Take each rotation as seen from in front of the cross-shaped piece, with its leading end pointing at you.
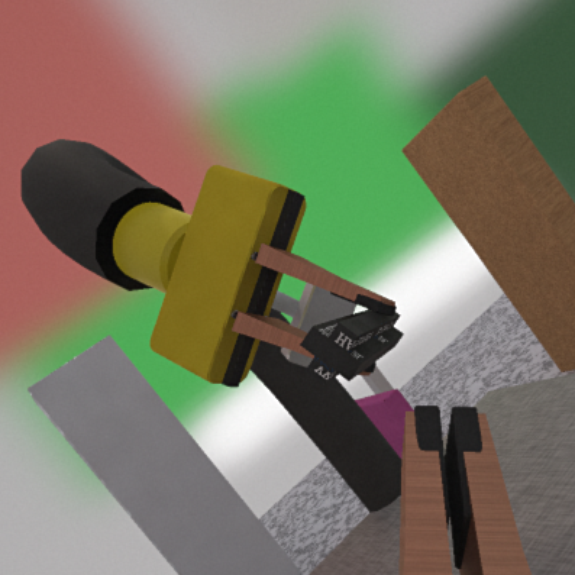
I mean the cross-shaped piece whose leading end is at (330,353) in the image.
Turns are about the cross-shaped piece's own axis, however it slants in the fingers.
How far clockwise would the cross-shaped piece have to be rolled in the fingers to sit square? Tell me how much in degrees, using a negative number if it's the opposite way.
-16
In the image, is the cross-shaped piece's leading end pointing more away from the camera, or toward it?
Toward
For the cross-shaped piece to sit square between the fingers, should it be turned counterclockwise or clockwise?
Counterclockwise
